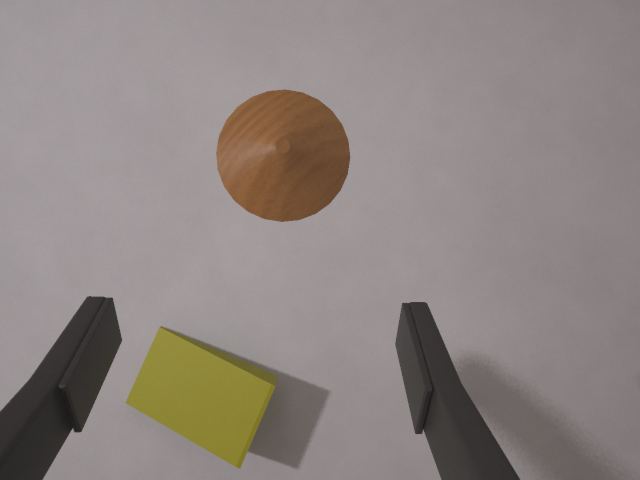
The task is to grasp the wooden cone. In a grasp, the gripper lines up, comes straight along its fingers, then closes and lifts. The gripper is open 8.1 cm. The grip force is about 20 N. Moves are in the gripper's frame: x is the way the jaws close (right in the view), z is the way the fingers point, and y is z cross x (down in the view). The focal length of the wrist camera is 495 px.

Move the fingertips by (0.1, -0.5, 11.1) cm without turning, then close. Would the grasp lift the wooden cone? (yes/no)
no

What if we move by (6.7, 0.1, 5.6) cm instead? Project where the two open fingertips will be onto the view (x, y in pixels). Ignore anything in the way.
(339, 228) and (542, 233)

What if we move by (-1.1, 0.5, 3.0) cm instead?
(115, 271) and (351, 275)
